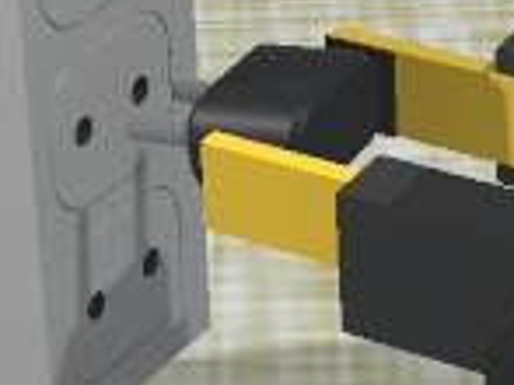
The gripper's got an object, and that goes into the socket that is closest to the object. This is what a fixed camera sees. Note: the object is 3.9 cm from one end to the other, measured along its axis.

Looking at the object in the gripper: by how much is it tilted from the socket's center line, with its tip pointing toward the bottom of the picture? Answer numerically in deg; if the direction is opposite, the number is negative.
+8.5
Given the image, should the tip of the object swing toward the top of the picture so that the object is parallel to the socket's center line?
yes
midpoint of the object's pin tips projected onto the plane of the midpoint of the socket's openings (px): (113,99)
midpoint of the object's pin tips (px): (154,109)
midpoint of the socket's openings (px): (112,110)
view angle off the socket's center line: 58.3°
